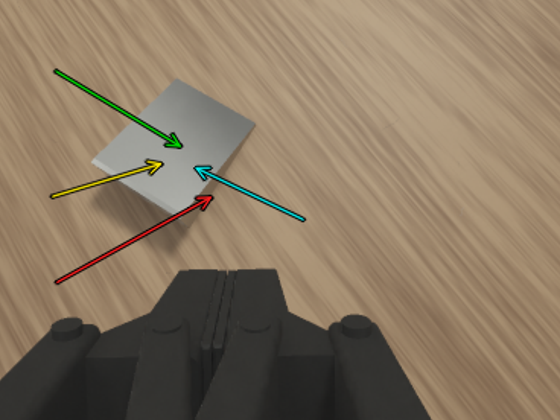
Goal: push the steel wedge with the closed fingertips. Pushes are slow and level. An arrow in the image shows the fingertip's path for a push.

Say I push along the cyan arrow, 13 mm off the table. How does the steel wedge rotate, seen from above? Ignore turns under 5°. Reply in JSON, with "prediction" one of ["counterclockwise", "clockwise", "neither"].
{"prediction": "neither"}
